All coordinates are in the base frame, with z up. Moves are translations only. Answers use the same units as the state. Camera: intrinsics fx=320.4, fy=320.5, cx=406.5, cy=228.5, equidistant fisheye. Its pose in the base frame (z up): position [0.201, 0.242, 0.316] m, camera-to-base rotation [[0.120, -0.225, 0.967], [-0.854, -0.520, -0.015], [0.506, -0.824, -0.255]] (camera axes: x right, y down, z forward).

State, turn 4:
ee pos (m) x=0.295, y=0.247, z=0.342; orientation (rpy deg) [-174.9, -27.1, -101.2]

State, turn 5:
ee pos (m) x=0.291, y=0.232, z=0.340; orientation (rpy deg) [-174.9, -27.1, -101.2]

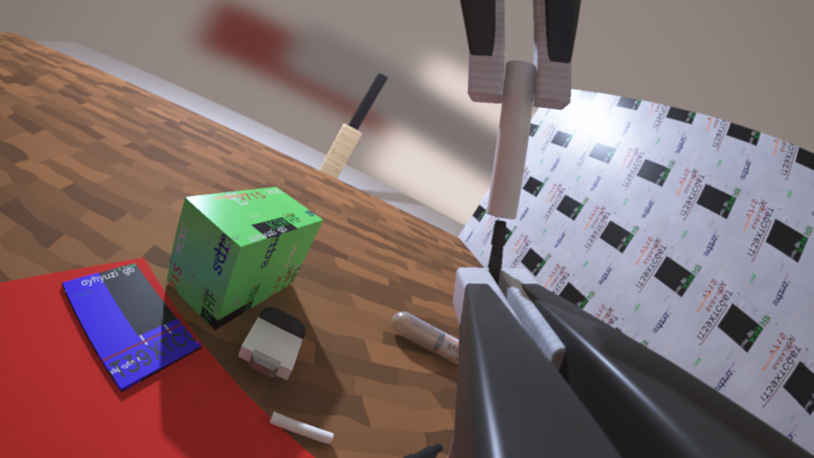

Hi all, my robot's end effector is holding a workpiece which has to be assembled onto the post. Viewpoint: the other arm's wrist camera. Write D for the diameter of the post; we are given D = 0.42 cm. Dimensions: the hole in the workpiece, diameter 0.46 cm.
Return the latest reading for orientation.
[-174.9, -27.1, -101.2]
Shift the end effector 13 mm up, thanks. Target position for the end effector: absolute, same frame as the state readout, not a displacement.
x=0.291, y=0.232, z=0.353
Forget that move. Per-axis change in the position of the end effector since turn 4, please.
x=-0.004, y=-0.015, z=-0.002
